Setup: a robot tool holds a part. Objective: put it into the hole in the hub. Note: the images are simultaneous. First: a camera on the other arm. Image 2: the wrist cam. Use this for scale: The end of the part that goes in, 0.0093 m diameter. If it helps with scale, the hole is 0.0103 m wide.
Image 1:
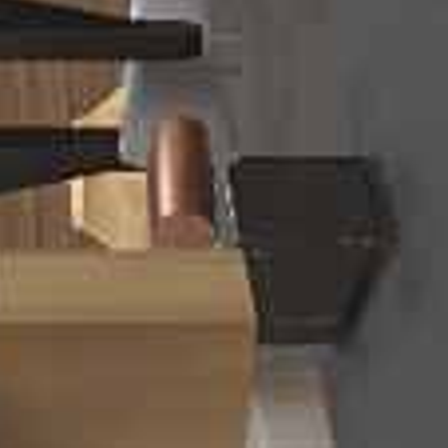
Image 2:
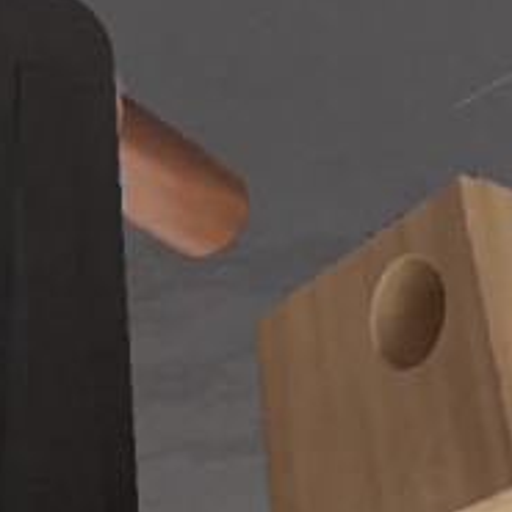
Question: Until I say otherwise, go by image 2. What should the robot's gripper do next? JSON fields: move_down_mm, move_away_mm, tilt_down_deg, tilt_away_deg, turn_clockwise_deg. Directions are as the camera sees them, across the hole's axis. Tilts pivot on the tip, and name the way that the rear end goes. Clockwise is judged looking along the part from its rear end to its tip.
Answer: {"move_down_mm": 4.0, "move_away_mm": -2.7, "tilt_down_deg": 12, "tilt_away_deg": 16, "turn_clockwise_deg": 0}
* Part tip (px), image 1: (182, 235)
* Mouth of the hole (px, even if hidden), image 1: (156, 322)
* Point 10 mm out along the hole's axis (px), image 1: (151, 280)
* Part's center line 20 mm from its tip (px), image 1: (177, 128)
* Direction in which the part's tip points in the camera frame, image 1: [-0.02, 0.81, -0.58]
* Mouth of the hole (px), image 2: (406, 311)
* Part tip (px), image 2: (208, 210)
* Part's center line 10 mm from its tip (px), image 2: (138, 165)
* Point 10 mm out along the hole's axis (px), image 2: (318, 287)
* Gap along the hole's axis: 21.6 mm
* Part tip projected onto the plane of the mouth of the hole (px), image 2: (398, 265)
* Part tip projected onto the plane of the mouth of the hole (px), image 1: (195, 322)

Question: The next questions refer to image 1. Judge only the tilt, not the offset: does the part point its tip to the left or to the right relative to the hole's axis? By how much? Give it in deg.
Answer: 4° left
